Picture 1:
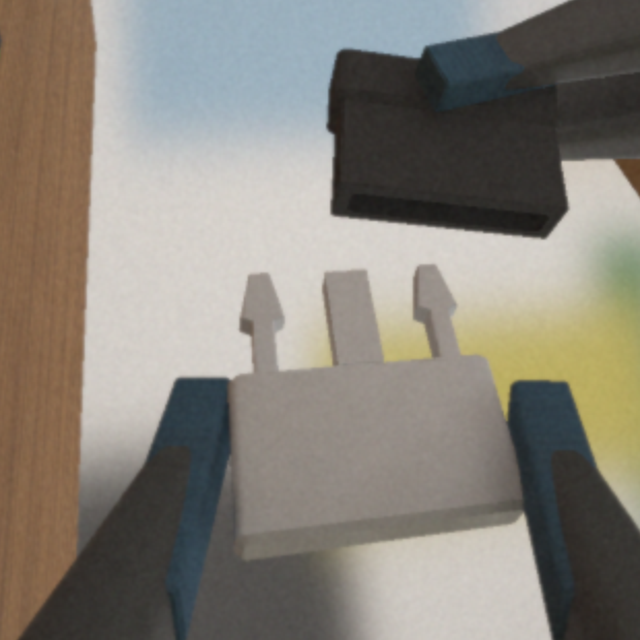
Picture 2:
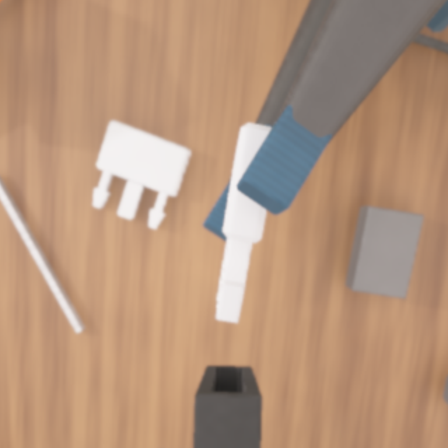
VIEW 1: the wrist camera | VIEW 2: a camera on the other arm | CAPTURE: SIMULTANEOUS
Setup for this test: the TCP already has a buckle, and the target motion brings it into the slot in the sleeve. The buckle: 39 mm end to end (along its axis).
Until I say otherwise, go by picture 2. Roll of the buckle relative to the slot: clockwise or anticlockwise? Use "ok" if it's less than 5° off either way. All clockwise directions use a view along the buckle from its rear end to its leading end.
ok

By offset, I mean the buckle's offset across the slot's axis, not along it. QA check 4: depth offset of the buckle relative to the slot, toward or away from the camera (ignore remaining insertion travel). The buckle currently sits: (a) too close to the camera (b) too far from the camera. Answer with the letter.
b

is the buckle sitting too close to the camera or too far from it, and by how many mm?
too far from the camera, 18.1 mm

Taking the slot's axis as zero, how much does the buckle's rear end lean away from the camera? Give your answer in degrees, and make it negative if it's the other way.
-8.7

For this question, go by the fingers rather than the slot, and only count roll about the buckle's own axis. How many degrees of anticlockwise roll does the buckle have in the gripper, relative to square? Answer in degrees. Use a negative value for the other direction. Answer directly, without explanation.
-8.2

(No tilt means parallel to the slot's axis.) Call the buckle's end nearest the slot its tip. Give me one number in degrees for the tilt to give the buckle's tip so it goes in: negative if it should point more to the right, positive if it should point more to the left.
-8.5°

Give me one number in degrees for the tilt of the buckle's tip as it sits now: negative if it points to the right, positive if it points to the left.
+8.5°

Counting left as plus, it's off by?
0.9 mm

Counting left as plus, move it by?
-0.9 mm
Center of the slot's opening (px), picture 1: [449, 213]
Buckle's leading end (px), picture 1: [343, 276]
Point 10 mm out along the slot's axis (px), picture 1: [452, 264]
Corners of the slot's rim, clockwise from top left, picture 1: [351, 192], [551, 215], [539, 232], [346, 211]
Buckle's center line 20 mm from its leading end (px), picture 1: [363, 392]
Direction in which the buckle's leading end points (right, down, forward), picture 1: [-0.16, -0.72, 0.67]
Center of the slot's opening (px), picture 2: [228, 377]
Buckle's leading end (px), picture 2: [226, 309]
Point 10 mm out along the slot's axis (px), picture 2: [230, 327]
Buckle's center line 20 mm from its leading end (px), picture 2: [240, 225]
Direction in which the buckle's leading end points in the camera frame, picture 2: [-0.17, 0.97, 0.14]
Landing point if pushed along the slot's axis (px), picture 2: [224, 366]
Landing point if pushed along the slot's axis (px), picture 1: [346, 205]
